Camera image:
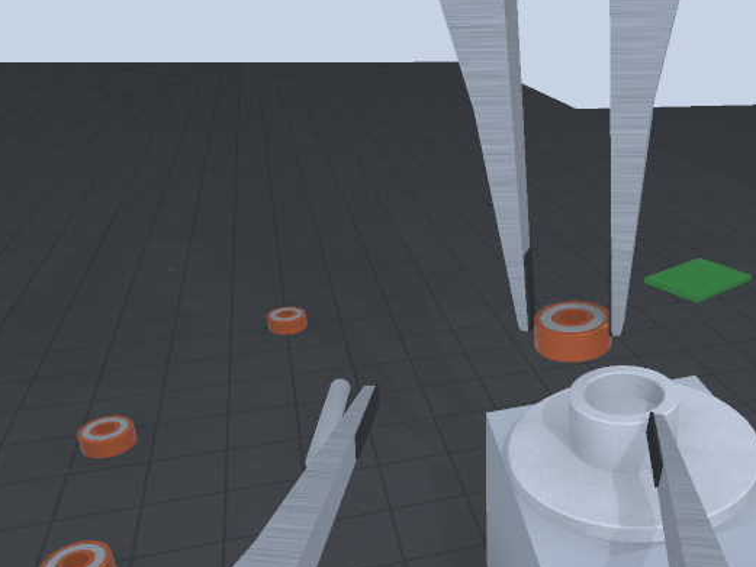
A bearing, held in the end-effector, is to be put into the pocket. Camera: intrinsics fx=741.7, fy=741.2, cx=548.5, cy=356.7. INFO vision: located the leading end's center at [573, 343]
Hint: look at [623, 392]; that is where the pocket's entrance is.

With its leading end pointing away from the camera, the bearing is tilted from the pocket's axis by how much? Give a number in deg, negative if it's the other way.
0
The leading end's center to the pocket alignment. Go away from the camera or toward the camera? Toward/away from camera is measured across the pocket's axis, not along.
toward
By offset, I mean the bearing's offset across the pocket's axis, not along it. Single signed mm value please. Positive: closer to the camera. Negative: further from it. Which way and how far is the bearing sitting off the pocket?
-7.3
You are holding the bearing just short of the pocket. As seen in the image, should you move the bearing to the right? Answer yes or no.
Yes
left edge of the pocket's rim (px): [583, 392]
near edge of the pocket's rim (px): [625, 414]
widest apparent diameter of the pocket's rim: 80 px
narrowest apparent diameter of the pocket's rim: 42 px
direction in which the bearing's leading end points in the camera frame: [0.04, 0.87, 0.48]
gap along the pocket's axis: 11.4 mm
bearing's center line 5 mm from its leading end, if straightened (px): [572, 327]
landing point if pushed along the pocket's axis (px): [574, 379]
